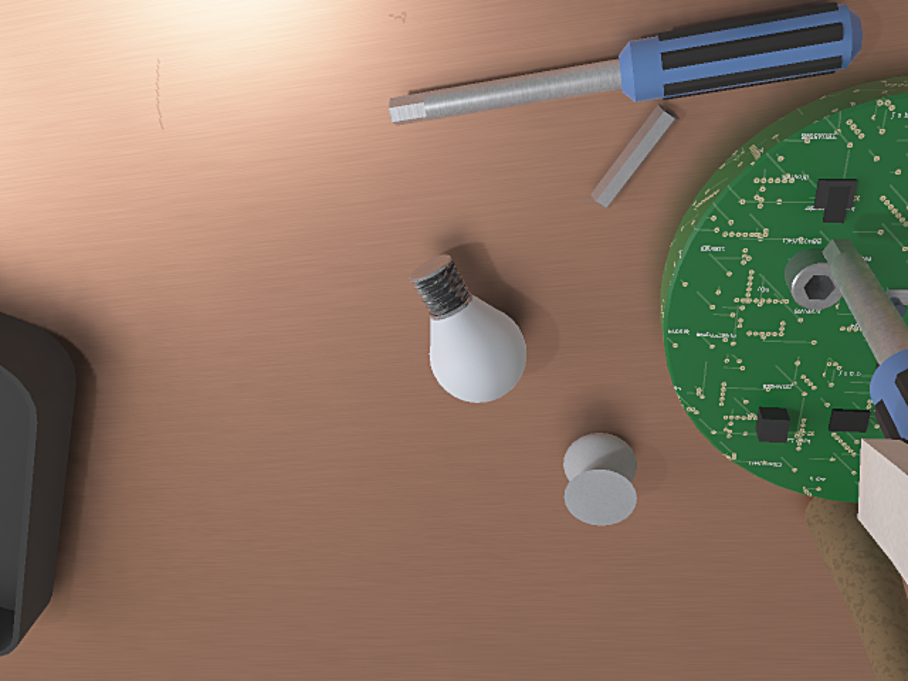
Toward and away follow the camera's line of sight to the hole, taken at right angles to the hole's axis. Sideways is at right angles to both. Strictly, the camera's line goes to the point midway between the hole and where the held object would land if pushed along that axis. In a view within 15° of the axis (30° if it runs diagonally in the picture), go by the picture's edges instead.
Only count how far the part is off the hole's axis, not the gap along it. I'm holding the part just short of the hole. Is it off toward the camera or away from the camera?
It's off toward the camera.

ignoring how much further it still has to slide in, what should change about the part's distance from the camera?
make it farther

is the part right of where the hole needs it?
yes

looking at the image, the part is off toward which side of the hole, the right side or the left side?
the right side

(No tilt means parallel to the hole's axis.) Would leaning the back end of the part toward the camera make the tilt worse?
Yes

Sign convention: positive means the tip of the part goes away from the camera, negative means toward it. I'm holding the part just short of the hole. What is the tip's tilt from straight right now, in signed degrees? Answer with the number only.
3
